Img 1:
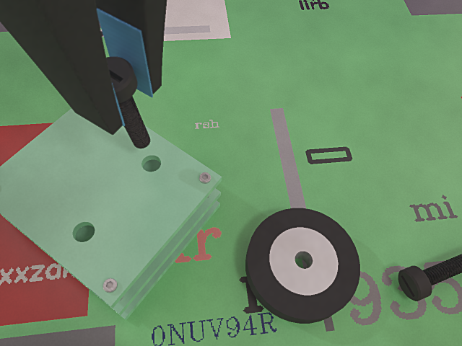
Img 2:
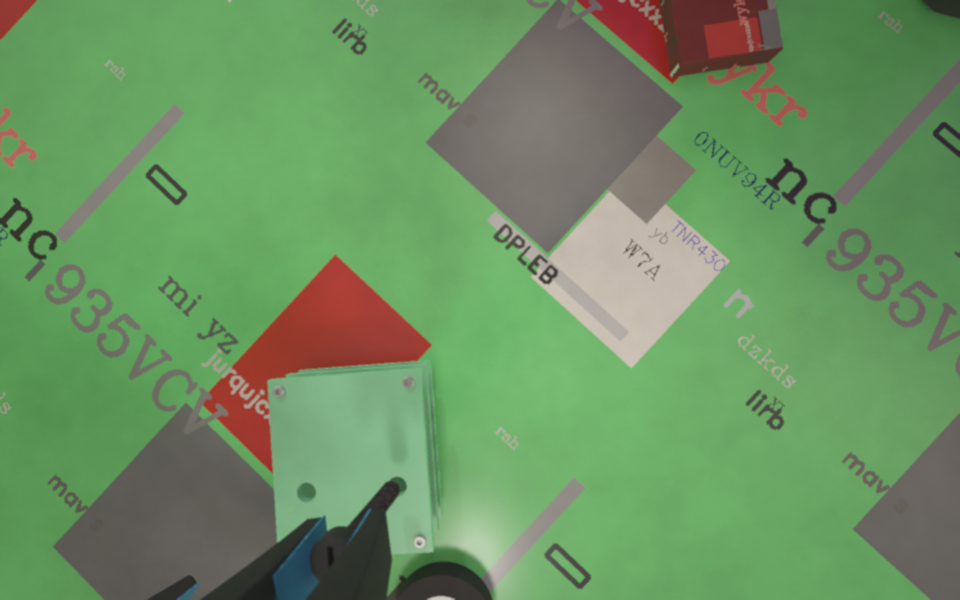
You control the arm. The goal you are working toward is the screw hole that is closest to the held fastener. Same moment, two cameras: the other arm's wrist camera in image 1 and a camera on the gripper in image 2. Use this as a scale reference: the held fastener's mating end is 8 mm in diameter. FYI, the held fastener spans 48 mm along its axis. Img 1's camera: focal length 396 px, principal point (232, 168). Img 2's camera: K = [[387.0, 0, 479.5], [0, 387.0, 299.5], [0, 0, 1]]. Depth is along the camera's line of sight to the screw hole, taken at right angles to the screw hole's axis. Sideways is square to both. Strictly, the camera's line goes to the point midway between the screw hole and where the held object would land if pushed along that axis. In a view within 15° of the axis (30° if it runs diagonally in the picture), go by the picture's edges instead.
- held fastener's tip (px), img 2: (391, 489)
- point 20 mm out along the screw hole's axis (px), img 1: (145, 139)
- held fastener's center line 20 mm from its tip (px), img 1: (130, 117)
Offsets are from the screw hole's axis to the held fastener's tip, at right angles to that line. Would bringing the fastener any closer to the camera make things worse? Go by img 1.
No
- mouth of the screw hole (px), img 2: (397, 486)
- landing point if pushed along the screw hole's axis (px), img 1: (145, 156)
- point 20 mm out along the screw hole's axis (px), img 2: (384, 508)
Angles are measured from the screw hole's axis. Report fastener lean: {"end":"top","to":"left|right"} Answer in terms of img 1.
{"end":"top","to":"left"}
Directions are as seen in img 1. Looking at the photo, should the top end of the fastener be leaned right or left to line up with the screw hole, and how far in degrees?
Right, 5.5°
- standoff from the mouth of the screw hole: 13 mm
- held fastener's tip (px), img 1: (141, 141)
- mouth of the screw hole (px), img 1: (151, 163)
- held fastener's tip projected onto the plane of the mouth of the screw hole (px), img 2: (399, 476)
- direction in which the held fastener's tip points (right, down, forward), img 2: [0.15, 0.01, 0.99]
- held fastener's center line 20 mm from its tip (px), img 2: (371, 514)
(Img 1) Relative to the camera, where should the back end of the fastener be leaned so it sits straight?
Away from the camera
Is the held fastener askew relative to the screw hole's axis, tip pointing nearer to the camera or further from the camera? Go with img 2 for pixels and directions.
nearer
